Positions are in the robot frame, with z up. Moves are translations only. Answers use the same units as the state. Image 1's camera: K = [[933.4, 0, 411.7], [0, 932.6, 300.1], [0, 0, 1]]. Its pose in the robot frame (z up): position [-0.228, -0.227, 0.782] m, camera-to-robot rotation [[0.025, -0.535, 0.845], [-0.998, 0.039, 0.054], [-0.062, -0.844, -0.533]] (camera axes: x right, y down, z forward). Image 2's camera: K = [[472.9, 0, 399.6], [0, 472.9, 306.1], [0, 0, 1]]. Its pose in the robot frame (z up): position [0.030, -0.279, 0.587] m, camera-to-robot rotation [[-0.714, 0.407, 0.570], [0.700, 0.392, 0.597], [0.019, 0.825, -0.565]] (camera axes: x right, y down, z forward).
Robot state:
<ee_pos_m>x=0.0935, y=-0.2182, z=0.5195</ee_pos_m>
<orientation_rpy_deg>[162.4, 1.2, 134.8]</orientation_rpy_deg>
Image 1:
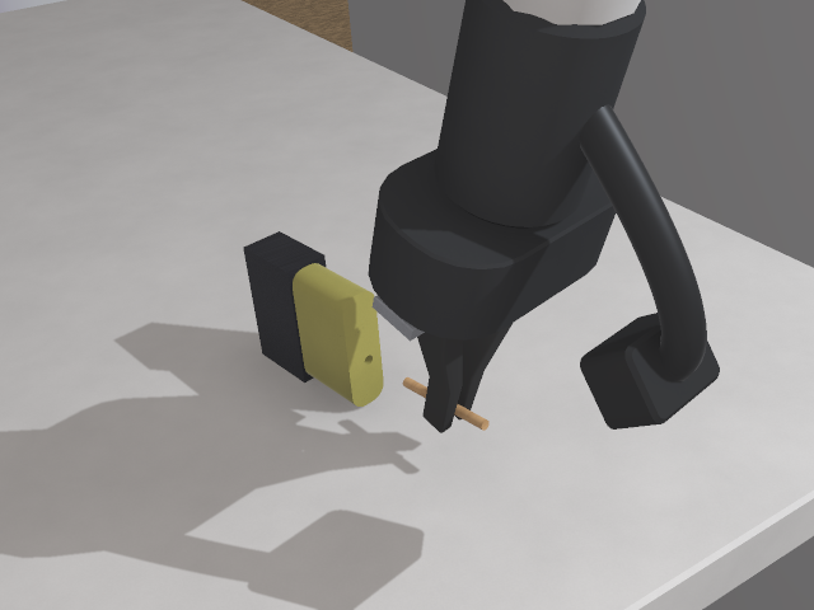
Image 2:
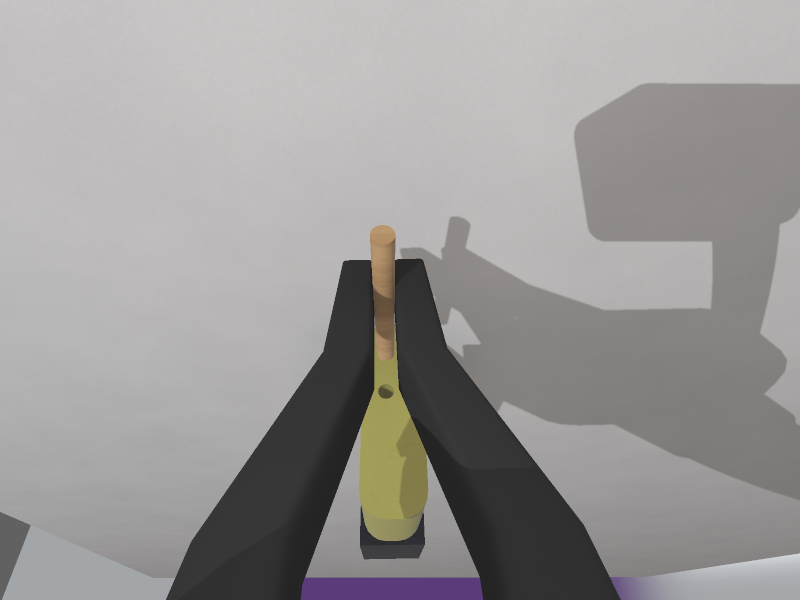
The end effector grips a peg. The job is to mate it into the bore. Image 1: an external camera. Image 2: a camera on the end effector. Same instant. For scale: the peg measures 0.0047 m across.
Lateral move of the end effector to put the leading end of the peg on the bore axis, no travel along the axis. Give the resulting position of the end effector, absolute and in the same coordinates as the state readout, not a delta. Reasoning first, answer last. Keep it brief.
Now at x=0.0935, y=-0.2182, z=0.5195
Move by x=-0.0001, y=0.0001, z=-0.0007
x: 0.0935 - 0.0001 = 0.0934
y: -0.2182 + 0.0001 = -0.2181
z: 0.5195 - 0.0007 = 0.5188
Answer: x=0.0934, y=-0.2181, z=0.5188
